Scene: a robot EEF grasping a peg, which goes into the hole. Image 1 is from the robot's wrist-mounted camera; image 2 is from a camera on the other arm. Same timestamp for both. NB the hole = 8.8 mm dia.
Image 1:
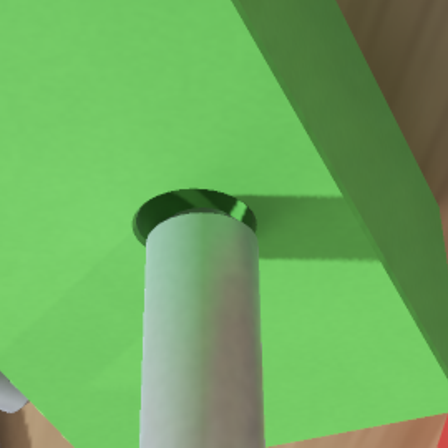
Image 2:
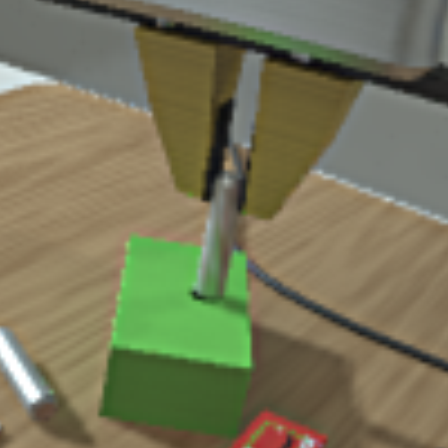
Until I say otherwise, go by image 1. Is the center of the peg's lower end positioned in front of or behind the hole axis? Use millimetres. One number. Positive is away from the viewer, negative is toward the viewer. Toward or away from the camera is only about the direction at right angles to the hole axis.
0.2
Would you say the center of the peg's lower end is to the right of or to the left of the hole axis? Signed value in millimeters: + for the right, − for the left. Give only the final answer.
0.6
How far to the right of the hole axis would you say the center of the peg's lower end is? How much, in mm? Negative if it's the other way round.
0.6
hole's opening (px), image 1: (194, 225)
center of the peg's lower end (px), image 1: (202, 229)
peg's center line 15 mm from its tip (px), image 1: (202, 419)
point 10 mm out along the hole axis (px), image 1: (193, 347)
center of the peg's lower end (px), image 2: (208, 295)
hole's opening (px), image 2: (206, 294)
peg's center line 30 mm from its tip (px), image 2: (228, 194)
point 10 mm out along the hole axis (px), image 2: (213, 262)
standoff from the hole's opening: 0.2 mm
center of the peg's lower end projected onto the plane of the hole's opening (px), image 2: (208, 295)
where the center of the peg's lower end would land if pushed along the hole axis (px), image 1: (202, 227)
